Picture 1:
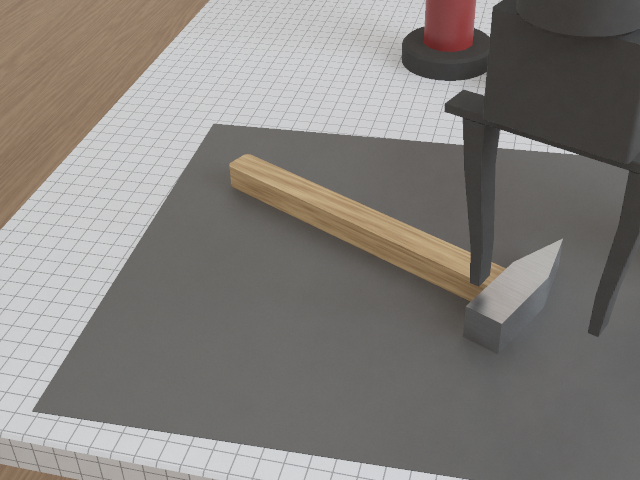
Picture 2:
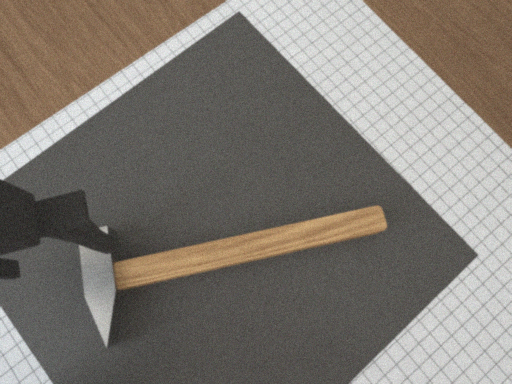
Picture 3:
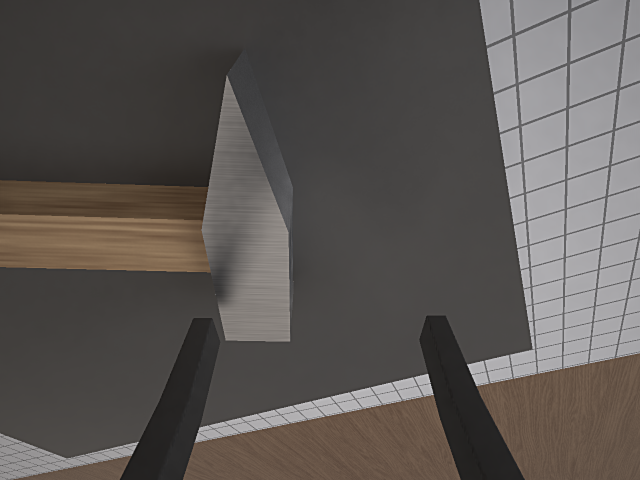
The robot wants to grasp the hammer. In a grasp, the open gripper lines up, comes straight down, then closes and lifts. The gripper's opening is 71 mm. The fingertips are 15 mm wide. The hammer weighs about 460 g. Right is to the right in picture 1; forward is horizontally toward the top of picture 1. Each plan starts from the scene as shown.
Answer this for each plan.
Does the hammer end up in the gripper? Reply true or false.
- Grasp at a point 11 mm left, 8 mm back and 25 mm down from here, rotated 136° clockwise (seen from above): false
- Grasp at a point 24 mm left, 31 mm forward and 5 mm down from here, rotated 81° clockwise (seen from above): false
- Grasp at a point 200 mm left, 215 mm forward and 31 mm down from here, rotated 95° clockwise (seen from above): false
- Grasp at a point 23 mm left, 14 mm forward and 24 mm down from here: true
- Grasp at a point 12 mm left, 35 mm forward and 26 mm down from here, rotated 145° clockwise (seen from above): true
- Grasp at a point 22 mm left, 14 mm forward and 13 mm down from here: true
